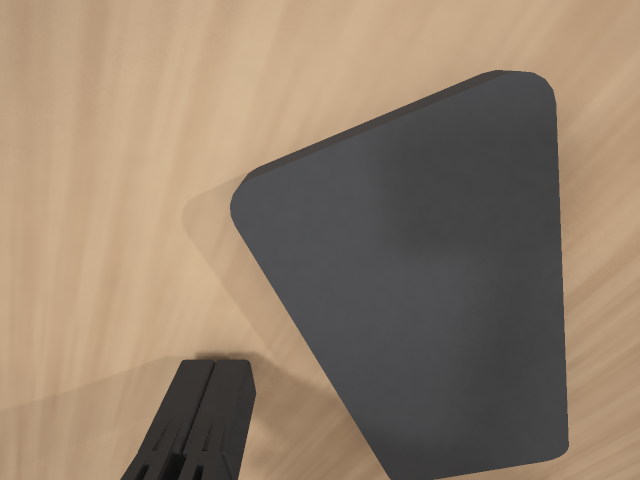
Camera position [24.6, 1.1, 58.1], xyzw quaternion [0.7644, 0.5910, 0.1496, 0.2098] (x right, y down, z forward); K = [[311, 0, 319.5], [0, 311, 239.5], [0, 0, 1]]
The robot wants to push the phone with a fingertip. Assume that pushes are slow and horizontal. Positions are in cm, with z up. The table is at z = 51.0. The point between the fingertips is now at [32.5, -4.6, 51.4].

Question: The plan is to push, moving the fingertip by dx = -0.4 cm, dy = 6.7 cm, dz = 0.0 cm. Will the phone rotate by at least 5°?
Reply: Yes.

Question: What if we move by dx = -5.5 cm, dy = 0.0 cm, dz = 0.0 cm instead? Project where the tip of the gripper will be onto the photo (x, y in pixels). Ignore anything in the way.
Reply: [129, 236]

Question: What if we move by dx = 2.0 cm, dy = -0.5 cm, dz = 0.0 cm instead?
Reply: [229, 414]
